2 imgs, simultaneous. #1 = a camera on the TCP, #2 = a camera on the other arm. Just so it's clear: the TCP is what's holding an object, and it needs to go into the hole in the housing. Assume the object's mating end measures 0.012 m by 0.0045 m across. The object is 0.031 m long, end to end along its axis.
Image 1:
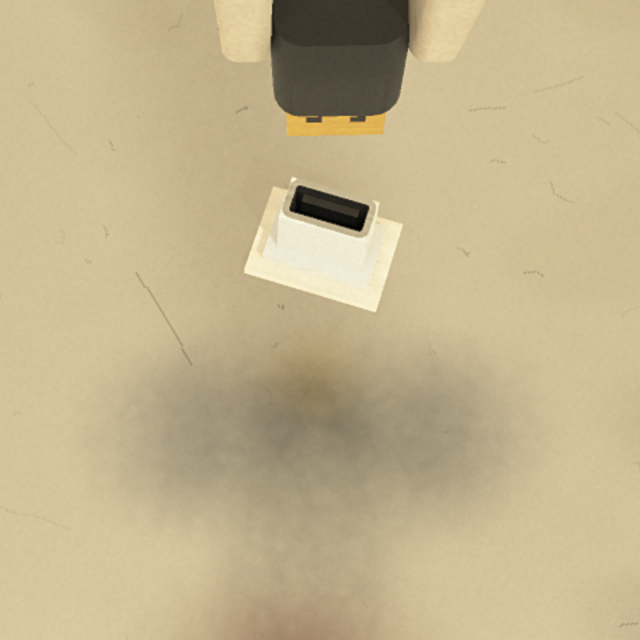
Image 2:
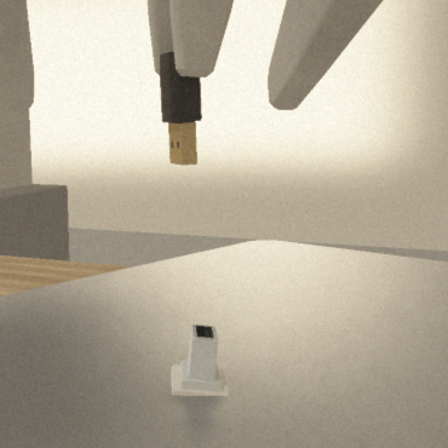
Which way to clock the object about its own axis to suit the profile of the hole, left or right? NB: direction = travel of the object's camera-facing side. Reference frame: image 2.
left
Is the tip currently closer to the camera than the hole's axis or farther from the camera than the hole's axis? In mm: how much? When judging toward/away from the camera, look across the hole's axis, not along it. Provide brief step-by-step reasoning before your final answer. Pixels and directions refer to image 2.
Image 2: tip at (183, 163), hole at (204, 331)
Image 1: tip at (334, 119), hole at (329, 208)
Let g be the gap along the axis, d the offset away from image 2's camera, and s the offset to the right in image 2
s ≈ -11.3 mm
In image 2 it looks 47.9 mm out along the axis: 0.96 g + 0.28 d + 0.01 s = 47.9
In image 1 it looks -0.8 mm across the axis (right is positive): -0.97 d + 0.23 s = -0.8
Solving: g = 50.6 mm, d = -1.9 mm
Answer: closer, 1.9 mm
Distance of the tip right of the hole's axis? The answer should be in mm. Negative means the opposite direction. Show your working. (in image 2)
Tip at (183, 163), hole at (204, 331)
Gap along the axis ≈ 50.5 mm
Pushed straight in, it lands at (167, 329)
Its miss has a component of 37.0 px left
Scale that way ≈ 3.28 px/mm
Offset = 37.0 / 3.28 = 11.3 mm
Answer: -11.3
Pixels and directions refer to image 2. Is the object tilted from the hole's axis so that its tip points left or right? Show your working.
Tip at (183, 163)
20 mm back along its center line: (180, 93)
If it were straight, that would be at (190, 93)
The difference has a component of 9.8 px left
At about 3.51 px/mm, that's 9.8 / 3.51 = 2.8 mm
Its rear end leans asin(2.8 / 20) = 8° that way, so its tip points right
Answer: right
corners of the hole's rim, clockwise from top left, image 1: (297, 184), (370, 205), (361, 232), (288, 211)
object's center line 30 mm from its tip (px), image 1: (340, 12)
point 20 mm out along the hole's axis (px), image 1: (336, 151)
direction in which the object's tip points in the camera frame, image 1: [0.04, 0.18, 0.98]
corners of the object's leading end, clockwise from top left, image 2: (169, 163), (184, 162), (197, 164), (182, 165)
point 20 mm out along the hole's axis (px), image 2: (211, 268)
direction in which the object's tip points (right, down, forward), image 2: [0.07, 0.97, 0.22]
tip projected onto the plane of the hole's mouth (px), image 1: (316, 271)
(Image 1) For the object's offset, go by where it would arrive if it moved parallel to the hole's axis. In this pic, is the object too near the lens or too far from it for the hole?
Too near
